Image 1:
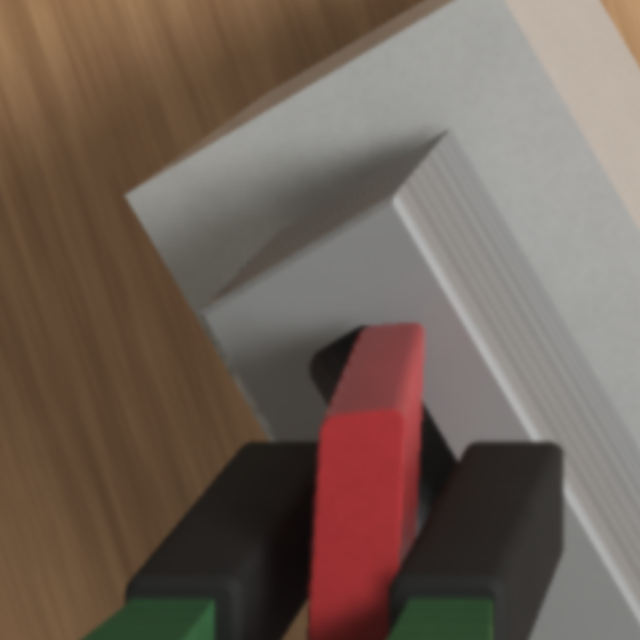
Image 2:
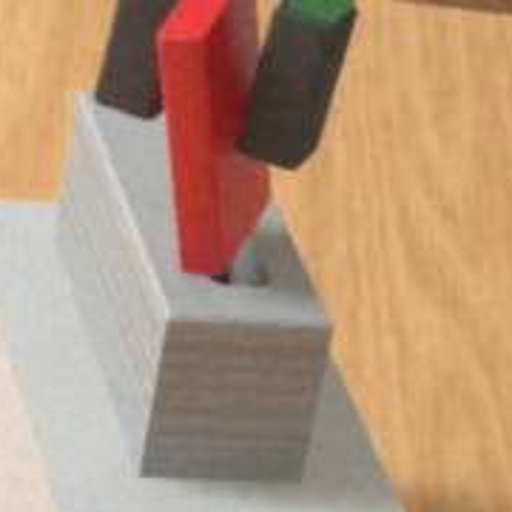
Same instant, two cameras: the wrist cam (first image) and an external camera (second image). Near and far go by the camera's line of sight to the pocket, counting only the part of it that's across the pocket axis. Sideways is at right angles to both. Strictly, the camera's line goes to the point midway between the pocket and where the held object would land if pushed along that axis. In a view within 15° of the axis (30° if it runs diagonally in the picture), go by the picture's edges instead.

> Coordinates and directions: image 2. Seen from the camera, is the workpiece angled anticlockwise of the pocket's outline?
No
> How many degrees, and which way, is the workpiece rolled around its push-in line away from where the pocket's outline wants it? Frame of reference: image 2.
31° clockwise.
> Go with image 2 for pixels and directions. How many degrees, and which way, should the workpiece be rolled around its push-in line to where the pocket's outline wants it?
31° counterclockwise.
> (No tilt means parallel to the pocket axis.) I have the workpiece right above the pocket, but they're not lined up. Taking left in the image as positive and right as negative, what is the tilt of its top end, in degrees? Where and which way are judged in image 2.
14°
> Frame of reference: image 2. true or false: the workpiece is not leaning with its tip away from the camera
false
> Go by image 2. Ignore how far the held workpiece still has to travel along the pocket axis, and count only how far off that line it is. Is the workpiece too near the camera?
Yes
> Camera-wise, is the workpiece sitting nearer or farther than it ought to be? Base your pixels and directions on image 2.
nearer
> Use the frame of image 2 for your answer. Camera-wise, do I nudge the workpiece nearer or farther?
farther
